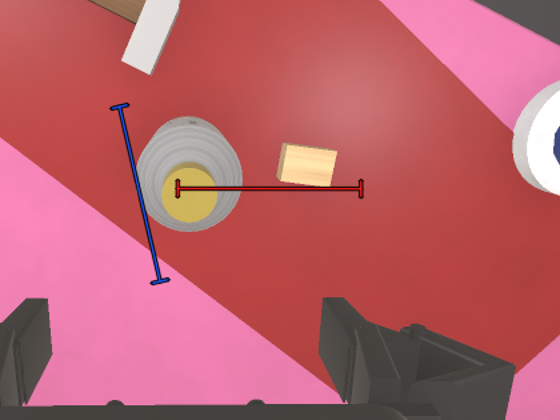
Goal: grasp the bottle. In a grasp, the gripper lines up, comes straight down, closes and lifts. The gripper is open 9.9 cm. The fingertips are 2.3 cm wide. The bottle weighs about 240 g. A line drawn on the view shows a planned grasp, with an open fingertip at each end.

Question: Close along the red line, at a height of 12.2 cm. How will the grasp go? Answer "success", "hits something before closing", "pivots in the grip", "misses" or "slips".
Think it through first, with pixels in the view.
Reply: Open fingertips: (177, 188) and (360, 188)
Way in: a finger hits the bottle at (176, 216).
Answer: hits something before closing
